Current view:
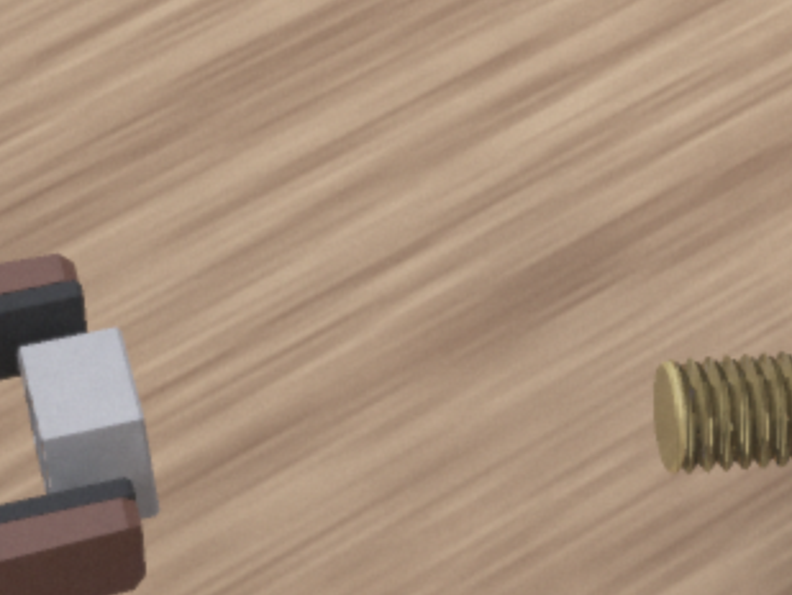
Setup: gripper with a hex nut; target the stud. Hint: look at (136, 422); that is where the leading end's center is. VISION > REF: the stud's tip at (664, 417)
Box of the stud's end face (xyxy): [652, 361, 677, 473]
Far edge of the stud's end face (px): (653, 418)
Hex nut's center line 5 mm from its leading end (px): (64, 438)
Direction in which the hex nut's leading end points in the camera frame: [0.97, -0.21, 0.13]
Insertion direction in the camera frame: [1.00, -0.07, 0.06]
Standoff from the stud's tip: 35.8 mm
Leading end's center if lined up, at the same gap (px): (139, 455)
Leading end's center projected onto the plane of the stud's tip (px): (657, 386)
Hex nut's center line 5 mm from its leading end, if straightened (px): (62, 428)
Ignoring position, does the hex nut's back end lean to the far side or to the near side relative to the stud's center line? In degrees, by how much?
4 degrees to the near side
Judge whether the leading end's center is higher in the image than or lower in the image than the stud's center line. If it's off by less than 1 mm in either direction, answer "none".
Higher
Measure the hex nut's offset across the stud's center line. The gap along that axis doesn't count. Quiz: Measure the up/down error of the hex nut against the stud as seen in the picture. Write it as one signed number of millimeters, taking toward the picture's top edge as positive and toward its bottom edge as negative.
+2.2 mm
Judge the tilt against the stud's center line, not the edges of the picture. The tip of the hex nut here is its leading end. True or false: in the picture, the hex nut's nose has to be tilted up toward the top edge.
False
